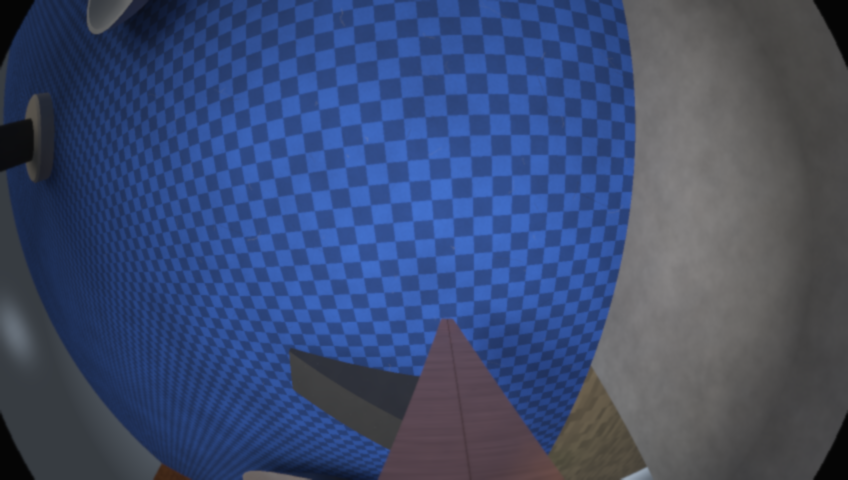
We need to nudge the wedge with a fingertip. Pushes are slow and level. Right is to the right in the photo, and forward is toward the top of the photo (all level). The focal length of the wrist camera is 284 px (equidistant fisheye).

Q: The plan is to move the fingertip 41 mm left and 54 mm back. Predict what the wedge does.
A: It slides, and turns counterclockwise by about 10° (seen from above).

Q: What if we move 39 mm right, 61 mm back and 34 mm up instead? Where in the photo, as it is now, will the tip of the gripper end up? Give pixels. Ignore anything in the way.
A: (526, 458)

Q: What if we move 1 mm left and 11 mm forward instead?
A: (443, 301)

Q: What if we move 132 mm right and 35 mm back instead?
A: (657, 349)

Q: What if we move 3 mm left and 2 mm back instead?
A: (439, 329)
